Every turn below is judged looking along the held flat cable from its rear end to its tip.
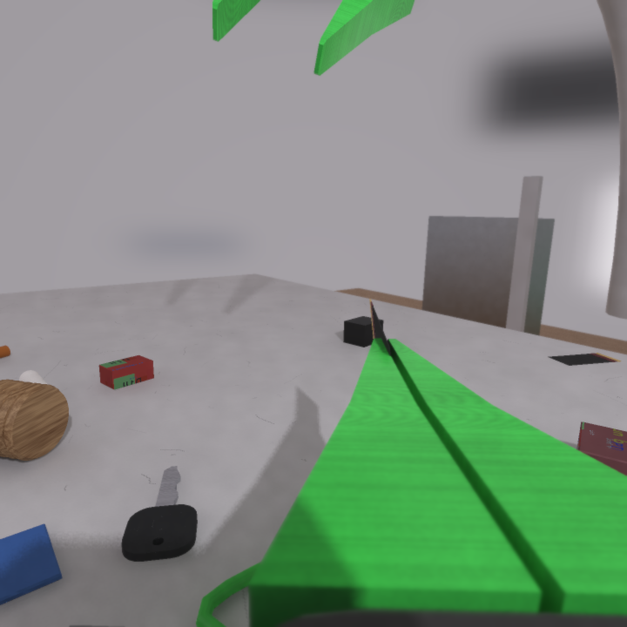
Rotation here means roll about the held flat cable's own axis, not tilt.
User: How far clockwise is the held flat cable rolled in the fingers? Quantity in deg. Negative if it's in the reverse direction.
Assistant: -9

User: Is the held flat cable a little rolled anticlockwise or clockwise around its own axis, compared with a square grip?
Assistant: Anticlockwise
